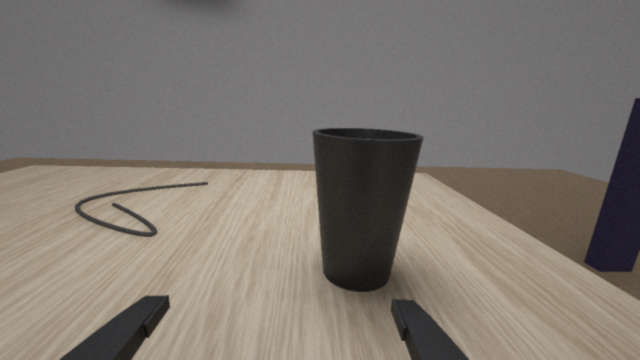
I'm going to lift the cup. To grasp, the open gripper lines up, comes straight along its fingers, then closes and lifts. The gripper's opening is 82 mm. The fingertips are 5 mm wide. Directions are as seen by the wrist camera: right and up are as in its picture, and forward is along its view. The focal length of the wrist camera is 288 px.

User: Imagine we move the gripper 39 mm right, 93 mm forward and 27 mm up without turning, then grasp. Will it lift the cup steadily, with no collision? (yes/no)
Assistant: yes

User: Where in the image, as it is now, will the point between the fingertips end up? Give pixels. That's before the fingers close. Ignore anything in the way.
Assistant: (355, 207)

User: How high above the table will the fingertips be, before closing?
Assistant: 53 mm
